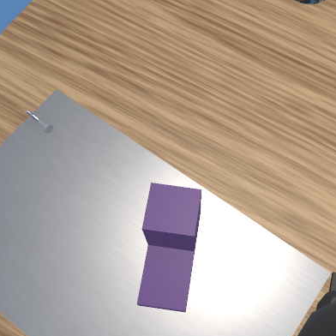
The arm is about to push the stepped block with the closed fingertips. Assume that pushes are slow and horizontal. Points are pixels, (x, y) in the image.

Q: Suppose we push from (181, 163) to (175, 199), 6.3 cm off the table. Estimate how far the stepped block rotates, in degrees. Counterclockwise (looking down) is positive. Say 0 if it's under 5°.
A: 0
